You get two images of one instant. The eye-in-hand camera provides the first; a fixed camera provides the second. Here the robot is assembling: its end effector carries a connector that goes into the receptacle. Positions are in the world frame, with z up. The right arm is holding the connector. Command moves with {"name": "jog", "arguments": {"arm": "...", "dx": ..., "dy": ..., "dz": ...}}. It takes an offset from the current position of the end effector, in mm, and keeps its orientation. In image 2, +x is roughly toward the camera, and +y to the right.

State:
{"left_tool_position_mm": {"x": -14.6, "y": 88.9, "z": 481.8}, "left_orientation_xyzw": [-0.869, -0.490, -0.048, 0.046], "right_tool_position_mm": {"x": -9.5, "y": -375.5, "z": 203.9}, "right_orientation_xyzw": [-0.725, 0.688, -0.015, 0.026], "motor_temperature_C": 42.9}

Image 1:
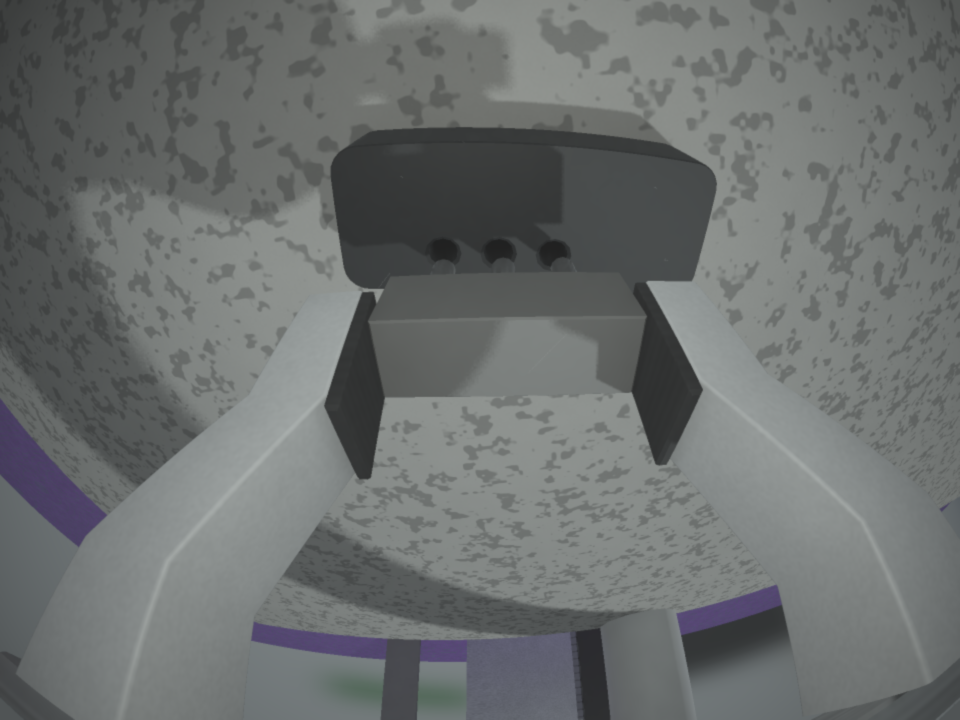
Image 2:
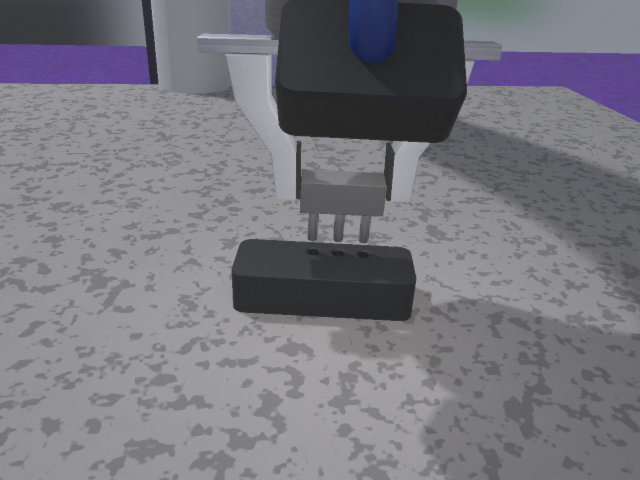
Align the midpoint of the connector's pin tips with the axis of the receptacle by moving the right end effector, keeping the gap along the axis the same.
{"name": "jog", "arguments": {"arm": "right", "dx": 0.0, "dy": 0.7, "dz": 0.0}}
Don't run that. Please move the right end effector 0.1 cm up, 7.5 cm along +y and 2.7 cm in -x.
{"name": "jog", "arguments": {"arm": "right", "dx": -27.0, "dy": 75.0, "dz": 1.0}}
